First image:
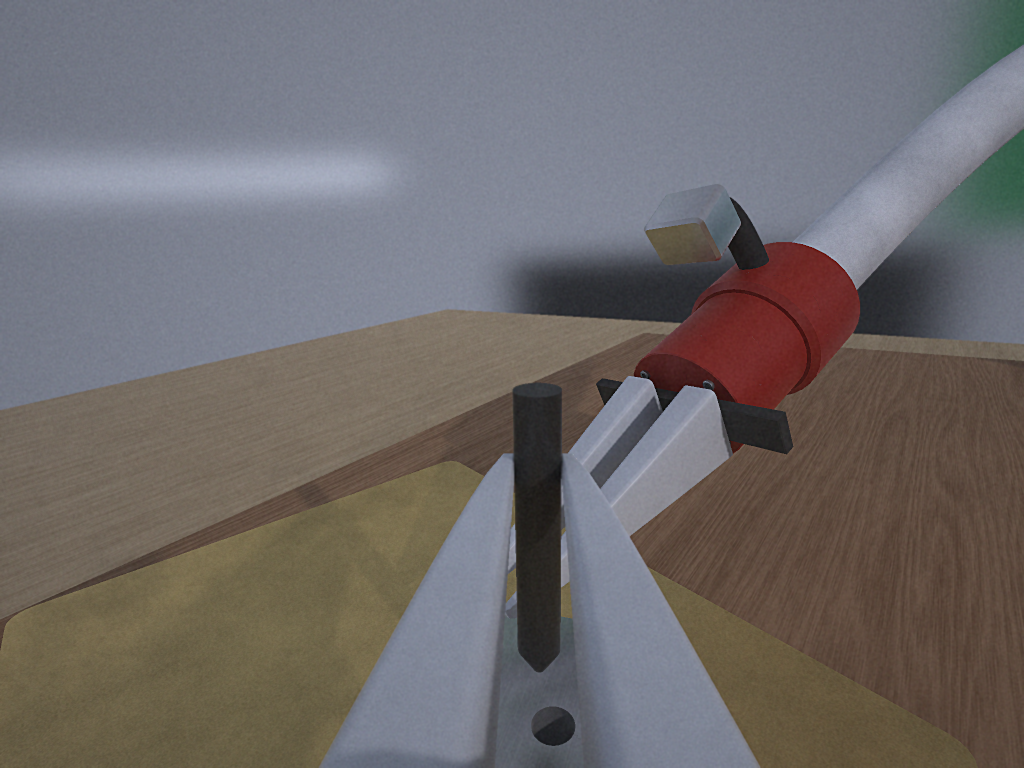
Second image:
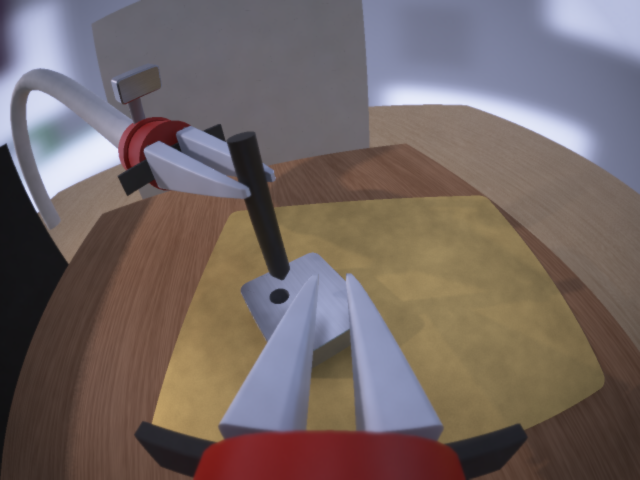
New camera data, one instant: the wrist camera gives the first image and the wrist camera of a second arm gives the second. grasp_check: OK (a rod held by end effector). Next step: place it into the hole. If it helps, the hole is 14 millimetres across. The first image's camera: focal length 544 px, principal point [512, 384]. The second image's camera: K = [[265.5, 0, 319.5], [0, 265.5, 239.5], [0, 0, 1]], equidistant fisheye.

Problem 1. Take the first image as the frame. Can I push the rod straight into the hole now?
Not yet. Tilt the rod's top 2 deg left, pivoting on its tip. Shift the rod 3 mm right and 5 mm to the near side. Then push it straight in.
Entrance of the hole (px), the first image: [553, 725]
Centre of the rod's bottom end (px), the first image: [539, 667]
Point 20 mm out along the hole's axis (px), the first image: [550, 674]
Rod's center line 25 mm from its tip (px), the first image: [538, 600]
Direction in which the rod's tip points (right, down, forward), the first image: [0.02, 0.96, 0.28]
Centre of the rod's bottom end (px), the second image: [282, 278]
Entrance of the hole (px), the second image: [279, 296]
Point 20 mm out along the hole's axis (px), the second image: [273, 276]
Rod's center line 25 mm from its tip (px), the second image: [272, 249]
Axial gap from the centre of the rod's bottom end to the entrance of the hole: 18 mm
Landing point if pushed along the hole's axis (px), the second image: [287, 296]
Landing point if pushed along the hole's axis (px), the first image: [541, 713]
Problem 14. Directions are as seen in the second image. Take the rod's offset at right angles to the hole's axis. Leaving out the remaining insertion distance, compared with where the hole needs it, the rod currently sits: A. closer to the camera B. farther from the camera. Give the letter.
A
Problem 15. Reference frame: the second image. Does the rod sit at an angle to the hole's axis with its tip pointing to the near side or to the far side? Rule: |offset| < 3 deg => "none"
none
